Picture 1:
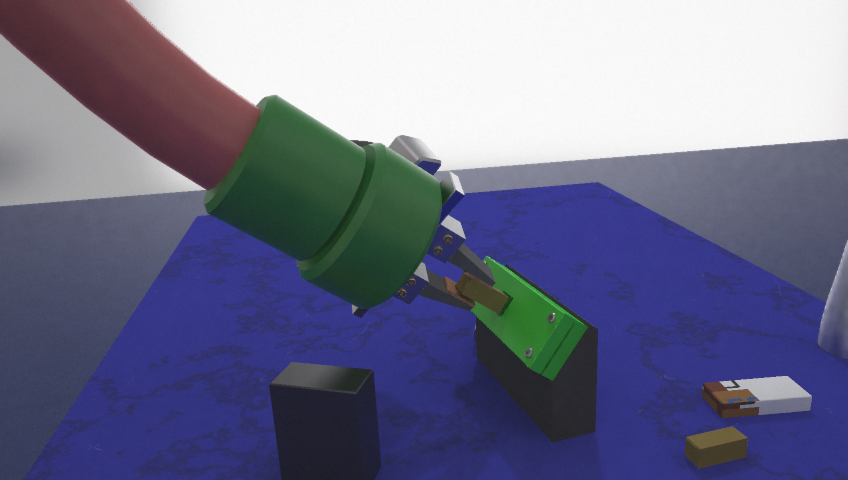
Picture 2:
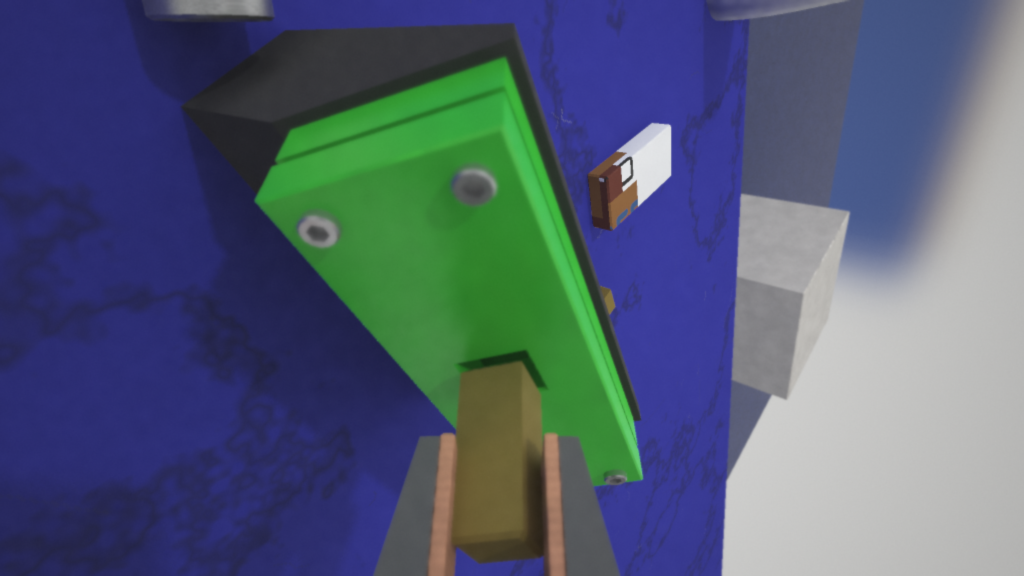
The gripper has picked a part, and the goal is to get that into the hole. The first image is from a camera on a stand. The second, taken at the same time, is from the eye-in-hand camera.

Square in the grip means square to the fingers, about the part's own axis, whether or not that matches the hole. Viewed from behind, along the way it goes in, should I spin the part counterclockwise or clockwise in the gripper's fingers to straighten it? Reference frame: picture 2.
clockwise

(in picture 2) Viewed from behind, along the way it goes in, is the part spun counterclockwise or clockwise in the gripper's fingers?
counterclockwise
